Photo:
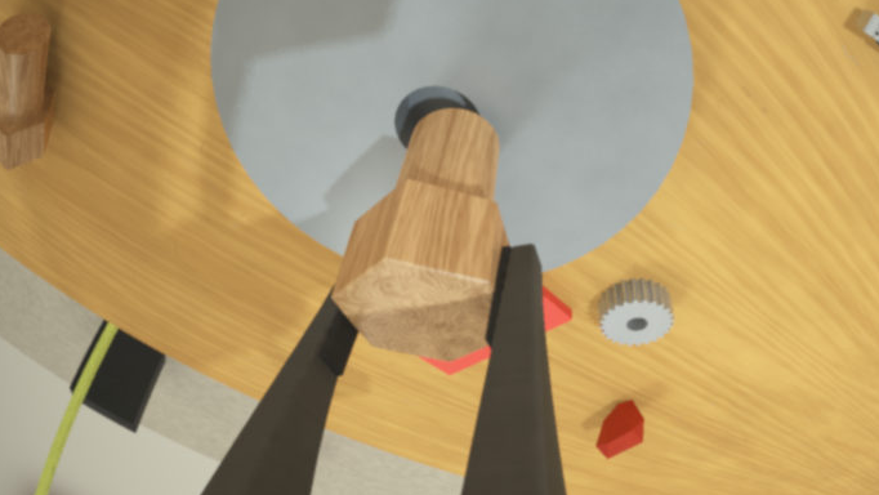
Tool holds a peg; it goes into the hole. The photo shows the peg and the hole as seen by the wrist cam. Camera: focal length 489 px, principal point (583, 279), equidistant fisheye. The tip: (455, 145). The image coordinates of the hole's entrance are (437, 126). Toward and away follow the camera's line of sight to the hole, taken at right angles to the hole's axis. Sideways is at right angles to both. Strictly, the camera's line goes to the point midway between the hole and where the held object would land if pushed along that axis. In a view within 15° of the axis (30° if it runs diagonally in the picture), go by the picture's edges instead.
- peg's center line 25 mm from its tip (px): (444, 196)
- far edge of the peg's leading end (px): (442, 176)
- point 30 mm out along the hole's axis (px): (416, 178)
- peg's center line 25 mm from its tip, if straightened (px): (440, 190)
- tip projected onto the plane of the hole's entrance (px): (457, 140)

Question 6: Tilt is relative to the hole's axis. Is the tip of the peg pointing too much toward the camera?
Yes

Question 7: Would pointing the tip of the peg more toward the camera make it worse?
Yes

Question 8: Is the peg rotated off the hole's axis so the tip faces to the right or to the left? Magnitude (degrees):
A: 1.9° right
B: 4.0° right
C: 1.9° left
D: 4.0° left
D

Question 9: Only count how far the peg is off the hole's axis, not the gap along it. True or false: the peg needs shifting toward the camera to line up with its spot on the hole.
True

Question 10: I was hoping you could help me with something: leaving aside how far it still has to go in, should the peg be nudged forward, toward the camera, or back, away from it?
forward
